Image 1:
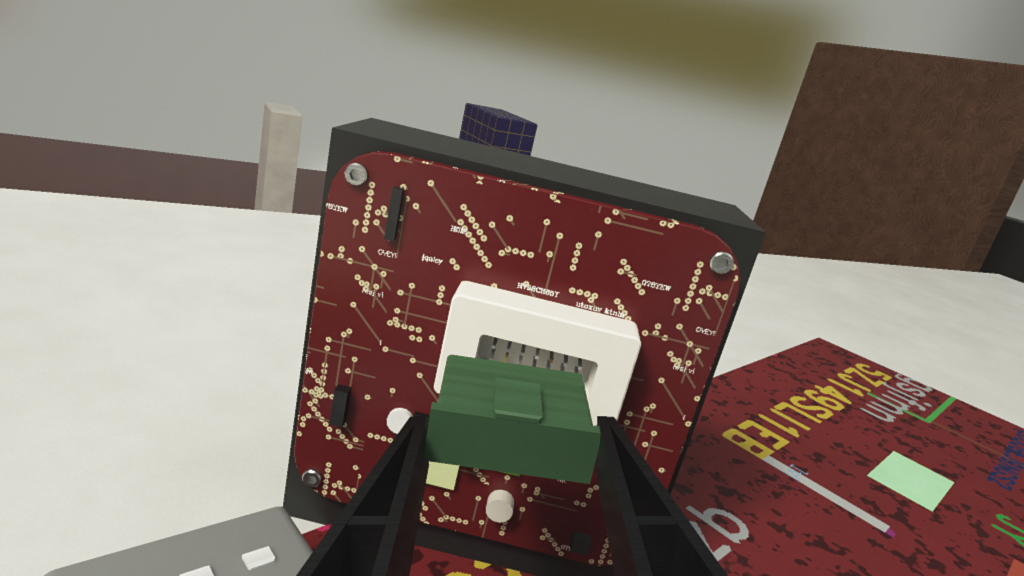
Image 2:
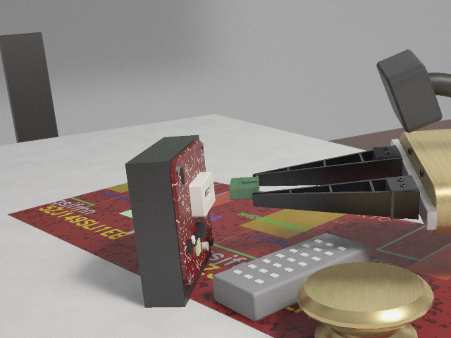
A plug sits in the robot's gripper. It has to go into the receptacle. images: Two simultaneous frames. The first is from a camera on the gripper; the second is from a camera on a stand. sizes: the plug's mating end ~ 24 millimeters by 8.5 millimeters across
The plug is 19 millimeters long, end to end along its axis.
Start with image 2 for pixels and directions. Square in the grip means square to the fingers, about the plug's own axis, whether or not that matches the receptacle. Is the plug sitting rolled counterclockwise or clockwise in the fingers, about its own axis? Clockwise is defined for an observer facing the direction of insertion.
Clockwise

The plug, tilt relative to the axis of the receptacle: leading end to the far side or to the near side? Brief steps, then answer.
If it were straight, the plug would be seen about 80° from end-on
It's seen about 85° from end-on
Its back end leans 85 - 80 = 5° to the far side, so its leading end points to the near side
Final answer: Near side

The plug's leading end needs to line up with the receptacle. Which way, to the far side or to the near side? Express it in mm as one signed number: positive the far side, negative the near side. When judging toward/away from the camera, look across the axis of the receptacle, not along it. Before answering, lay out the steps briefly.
Image 2: leading end at (230, 188), receptacle at (208, 193)
Image 1: leading end at (512, 384), receptacle at (534, 367)
Let g be the gap along the axis, d the offset away from image 2's camera, and s the offset downward in image 2
s ≈ -2.4 mm
In image 2 it looks 15.0 mm out along the axis: 0.98 g + 0.21 d = 15.0
In image 1 it looks -3.5 mm across the axis (right is positive): 0.93 d - 0.36 s = -3.5
Solving: g = 16.3 mm, d = -4.7 mm
Final answer: 4.7

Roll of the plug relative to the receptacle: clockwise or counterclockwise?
Counterclockwise
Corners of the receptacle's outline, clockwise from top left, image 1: (480, 333), (599, 362), (587, 400), (471, 372)
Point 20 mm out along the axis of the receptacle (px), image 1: (527, 416)
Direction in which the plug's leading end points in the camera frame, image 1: [0.00, -0.34, 0.94]
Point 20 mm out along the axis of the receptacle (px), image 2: (237, 192)
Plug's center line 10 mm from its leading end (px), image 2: (245, 188)
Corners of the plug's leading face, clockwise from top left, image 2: (231, 177), (232, 189), (230, 200), (229, 188)
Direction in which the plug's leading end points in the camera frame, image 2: [-0.99, 0.07, 0.08]
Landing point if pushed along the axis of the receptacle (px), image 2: (207, 190)
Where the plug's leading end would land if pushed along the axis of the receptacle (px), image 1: (519, 347)

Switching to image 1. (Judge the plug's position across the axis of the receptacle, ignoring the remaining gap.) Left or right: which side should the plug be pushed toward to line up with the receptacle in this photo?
right

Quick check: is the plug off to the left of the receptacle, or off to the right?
It's off to the left.
